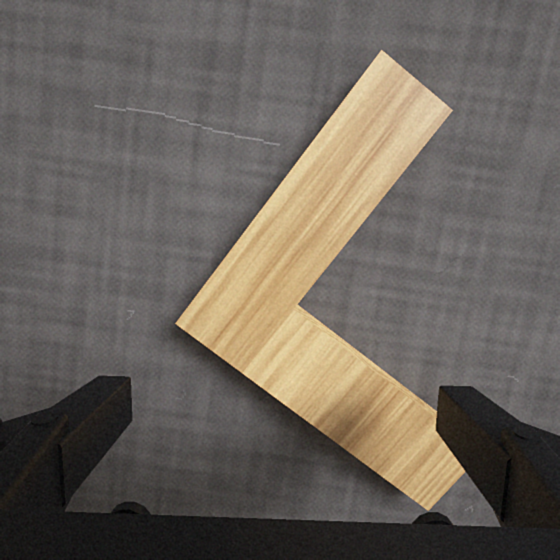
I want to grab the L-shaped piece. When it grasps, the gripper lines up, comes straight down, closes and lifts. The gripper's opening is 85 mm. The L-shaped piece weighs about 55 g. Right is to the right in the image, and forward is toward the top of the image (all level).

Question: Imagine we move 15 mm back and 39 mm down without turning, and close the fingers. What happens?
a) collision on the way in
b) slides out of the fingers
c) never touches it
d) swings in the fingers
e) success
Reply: a

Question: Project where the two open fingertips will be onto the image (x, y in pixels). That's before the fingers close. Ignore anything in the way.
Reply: (175, 389) and (395, 396)

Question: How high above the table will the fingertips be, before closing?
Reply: 8 mm
